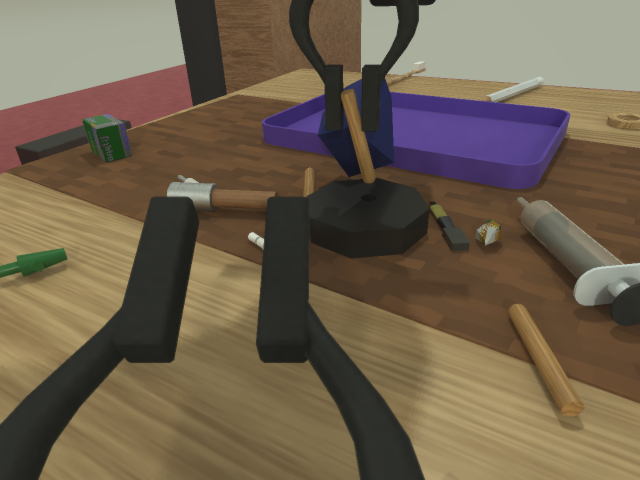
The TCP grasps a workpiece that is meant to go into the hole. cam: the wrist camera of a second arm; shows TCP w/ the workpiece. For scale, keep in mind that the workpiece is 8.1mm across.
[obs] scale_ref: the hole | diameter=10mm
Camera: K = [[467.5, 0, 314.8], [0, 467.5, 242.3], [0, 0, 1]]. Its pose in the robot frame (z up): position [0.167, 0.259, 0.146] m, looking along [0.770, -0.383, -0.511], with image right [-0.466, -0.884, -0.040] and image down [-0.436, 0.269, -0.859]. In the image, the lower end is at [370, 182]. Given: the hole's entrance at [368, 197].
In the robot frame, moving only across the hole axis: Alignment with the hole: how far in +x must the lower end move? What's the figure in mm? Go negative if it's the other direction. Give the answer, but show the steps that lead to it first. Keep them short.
Move right ≈ -1.0 mm, along [-0.56, -0.83, 0.00]
Move away from the camera ≈ -1.2 mm, along [0.83, -0.56, 0.00]
x: -1.0 × -0.56 + -1.2 × 0.83 = -0.4 mm
Answer: -0.4
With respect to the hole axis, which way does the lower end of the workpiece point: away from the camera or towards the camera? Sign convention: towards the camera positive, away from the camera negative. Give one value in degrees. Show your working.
If it were straight, the workpiece would be seen about 66° from end-on
It's seen about 63° from end-on
Its upper end leans 66 - 63 = 3° towards the camera, so its lower end points away from the camera
Answer: -3
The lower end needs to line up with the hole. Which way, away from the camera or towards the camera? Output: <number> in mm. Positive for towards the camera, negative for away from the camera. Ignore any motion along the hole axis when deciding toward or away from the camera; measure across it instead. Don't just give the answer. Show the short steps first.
Lower end at [370, 182], hole at [368, 197]
Gap along the axis ≈ 9.8 mm
Pushed straight in, it lands at [370, 197]
Its miss has a component of 0.8 px away from the camera
Scale that way ≈ 0.68 px/mm
Offset = 0.8 / 0.68 = 1.2 mm
Answer: +1.2
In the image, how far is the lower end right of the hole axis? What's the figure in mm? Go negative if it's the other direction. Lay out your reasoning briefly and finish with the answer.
Lower end at [370, 182], hole at [368, 197]
Gap along the axis ≈ 9.8 mm
Pushed straight in, it lands at [370, 197]
Its miss has a component of 1.6 px right
Scale that way ≈ 1.58 px/mm
Offset = 1.6 / 1.58 = 1.0 mm
Answer: +1.0
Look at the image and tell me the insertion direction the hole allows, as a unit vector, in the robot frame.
[0.00, 0.00, -1.00]
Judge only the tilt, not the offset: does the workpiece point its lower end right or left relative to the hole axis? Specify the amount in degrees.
right, 14°
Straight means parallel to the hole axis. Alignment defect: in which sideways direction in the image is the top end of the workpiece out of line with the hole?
Left
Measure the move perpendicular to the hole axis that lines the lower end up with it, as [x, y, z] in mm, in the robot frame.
[-0.4, 1.5, 0.0]
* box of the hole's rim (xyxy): [360, 194, 376, 201]
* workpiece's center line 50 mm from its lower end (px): [350, 106]
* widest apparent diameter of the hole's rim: 16 px
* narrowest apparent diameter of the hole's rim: 7 px
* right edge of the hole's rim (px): [376, 197]
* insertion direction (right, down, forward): [0.04, 0.86, 0.51]
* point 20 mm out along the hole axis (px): [369, 168]
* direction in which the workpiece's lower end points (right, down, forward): [0.29, 0.80, 0.52]
